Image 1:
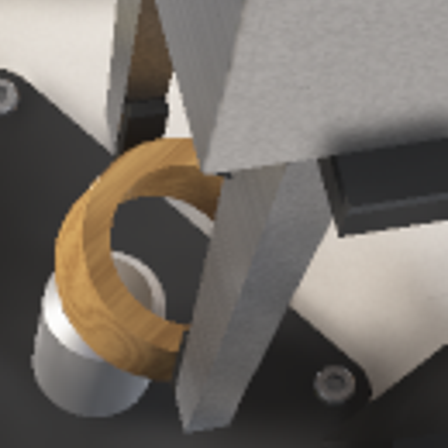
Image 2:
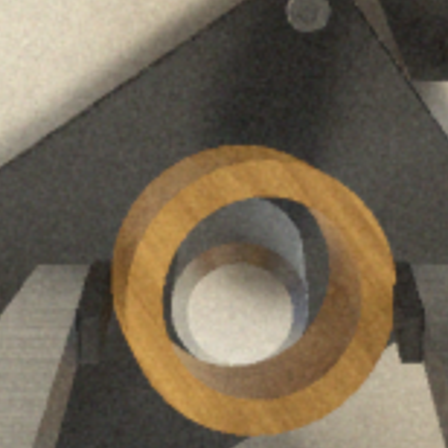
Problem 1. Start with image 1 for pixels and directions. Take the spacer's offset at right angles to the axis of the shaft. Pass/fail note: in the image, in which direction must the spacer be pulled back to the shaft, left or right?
Left
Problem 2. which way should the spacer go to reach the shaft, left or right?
left
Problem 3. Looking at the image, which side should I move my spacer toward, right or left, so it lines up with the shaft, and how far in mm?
Left, 6.4 mm
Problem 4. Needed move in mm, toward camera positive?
3.1 mm
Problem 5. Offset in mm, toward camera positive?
-3.1 mm
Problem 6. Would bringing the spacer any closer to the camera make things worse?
No
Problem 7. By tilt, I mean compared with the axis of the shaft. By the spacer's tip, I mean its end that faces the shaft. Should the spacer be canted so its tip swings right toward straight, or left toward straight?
Right
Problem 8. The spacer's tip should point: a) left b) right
b
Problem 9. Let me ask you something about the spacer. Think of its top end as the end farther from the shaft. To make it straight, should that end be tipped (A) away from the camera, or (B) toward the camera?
A
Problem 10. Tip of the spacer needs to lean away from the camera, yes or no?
No
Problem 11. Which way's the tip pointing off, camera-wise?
Away from the camera.
